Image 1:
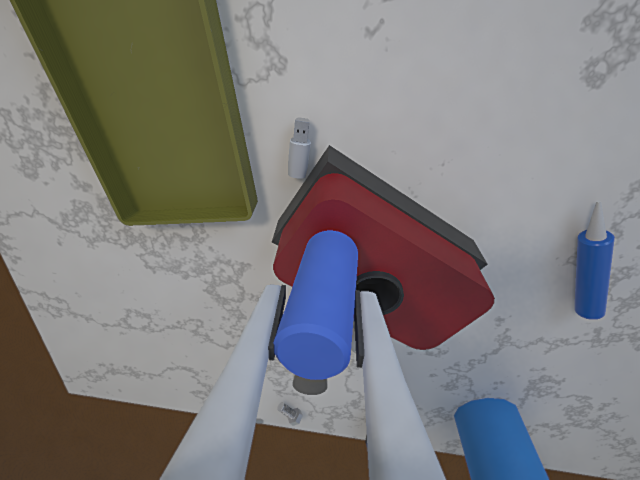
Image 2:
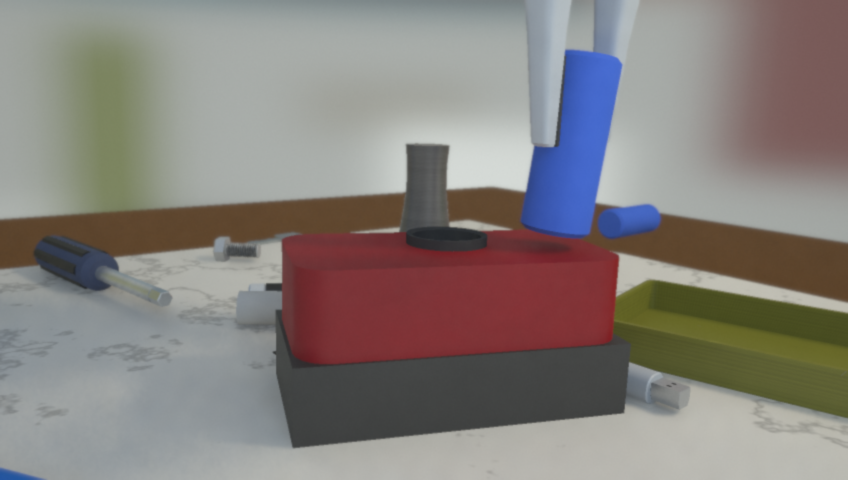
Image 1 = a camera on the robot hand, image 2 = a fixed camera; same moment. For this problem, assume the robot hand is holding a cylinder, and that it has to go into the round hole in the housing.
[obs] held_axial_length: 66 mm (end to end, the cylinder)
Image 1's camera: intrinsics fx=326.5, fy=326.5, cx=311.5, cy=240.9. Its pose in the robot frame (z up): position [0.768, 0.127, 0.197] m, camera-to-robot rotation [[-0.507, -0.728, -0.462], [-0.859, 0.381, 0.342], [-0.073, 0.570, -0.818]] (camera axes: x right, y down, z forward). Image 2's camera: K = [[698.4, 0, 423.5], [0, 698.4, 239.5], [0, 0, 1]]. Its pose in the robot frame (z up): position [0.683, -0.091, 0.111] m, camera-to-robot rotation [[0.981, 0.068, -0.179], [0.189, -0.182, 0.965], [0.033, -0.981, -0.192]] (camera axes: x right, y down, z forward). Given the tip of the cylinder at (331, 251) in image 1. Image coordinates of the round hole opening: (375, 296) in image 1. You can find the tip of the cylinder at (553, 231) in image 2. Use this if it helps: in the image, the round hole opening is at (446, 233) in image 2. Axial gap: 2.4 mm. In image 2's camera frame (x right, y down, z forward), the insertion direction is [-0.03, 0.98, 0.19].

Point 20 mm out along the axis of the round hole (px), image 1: (378, 324)
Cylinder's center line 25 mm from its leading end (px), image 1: (325, 281)
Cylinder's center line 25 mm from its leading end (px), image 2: (566, 166)
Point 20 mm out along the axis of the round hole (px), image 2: (448, 181)
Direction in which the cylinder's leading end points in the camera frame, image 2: [-0.15, 0.97, 0.18]
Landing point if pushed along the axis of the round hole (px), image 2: (553, 238)
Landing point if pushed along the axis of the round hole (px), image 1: (332, 249)

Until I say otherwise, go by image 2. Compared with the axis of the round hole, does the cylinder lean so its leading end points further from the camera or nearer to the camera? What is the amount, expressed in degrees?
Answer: 2° nearer

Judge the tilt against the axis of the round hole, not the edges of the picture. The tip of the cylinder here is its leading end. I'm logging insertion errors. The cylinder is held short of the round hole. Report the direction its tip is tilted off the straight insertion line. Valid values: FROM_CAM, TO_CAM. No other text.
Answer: TO_CAM

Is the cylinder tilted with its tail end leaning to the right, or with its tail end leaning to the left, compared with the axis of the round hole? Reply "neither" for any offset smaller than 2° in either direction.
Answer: Right
